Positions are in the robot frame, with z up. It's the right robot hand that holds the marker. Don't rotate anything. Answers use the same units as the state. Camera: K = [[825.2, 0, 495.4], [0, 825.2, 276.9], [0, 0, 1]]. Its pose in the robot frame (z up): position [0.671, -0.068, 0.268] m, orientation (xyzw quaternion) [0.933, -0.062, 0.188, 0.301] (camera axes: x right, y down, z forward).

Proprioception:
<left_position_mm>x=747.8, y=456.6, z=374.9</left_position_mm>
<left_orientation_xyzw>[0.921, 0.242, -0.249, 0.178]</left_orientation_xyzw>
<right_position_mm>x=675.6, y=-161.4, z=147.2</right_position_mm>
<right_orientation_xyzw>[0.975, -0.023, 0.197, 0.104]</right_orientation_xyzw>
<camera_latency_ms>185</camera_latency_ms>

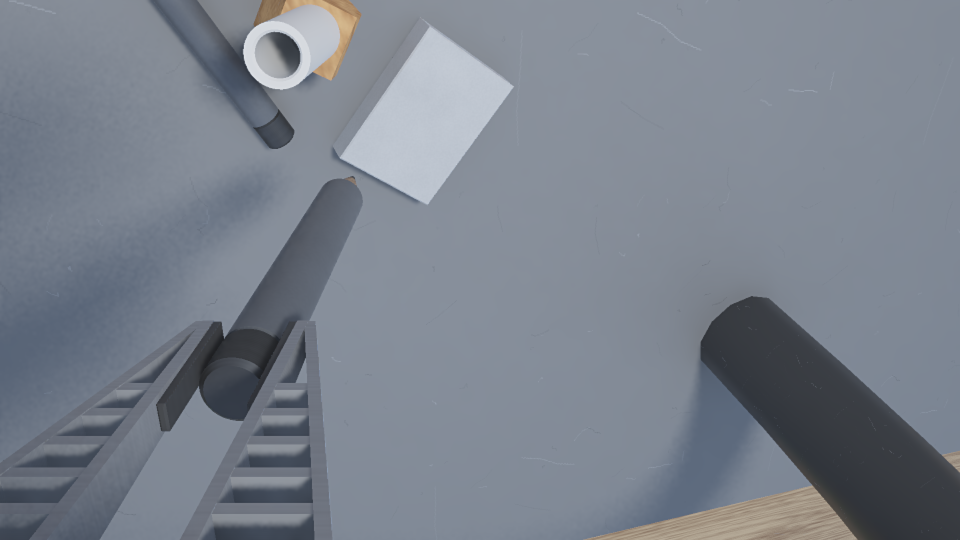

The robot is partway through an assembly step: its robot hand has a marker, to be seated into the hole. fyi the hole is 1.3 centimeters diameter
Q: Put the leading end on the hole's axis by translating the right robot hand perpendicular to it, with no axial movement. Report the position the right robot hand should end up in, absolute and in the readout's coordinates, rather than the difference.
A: x=660.3, y=-127.4, z=132.8
